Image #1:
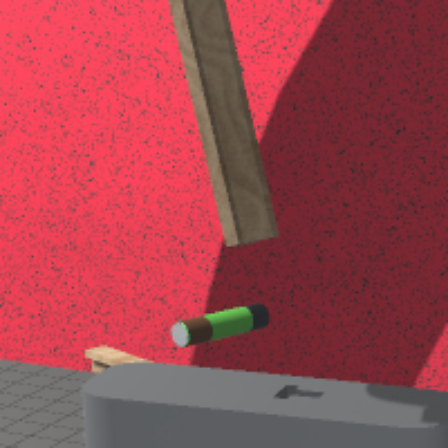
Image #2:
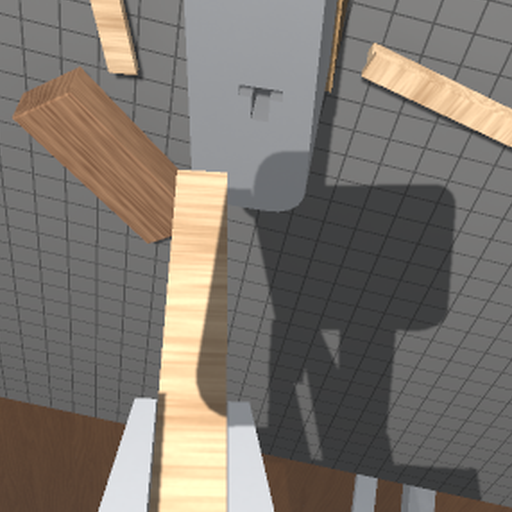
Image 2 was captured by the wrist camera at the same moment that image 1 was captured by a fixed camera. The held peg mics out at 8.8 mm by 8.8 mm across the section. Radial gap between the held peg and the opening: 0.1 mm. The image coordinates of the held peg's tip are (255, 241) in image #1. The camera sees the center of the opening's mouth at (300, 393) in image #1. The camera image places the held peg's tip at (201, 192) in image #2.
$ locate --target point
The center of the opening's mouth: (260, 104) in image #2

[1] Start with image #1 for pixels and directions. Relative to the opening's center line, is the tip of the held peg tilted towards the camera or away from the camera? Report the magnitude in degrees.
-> towards, 15.2°

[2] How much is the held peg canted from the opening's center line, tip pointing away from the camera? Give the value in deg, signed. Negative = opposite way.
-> -15.2

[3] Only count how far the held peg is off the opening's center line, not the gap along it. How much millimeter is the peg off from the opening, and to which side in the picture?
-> 8.7 mm to the left

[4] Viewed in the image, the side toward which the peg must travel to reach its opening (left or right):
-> Right

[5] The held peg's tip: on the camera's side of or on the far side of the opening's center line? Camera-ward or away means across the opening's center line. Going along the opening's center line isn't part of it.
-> camera's side

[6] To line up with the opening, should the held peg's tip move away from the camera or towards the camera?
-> away

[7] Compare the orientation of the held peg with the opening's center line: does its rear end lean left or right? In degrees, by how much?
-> left, 12.6°

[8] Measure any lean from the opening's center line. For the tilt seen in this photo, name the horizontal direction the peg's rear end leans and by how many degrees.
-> Left, 12.6°
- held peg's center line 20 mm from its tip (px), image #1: (231, 138)
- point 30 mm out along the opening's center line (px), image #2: (233, 216)
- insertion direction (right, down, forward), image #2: [0.14, -0.82, 0.55]
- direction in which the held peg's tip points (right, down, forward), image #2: [-0.06, -0.65, 0.76]
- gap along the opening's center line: 31.8 mm
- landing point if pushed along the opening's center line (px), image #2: (234, 72)
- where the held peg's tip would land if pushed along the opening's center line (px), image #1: (257, 397)

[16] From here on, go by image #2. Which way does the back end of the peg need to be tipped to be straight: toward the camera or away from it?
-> The back end needs to be tipped away from the camera.

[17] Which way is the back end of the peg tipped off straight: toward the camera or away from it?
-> The back end is tipped toward the camera.
